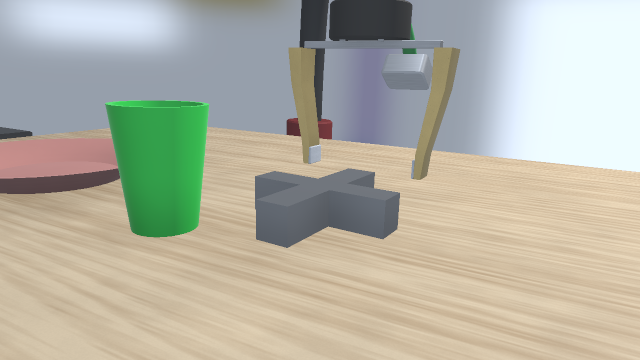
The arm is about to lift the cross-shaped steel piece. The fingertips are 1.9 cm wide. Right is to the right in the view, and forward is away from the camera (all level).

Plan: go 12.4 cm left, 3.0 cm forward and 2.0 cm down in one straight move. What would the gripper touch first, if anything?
The cross-shaped steel piece
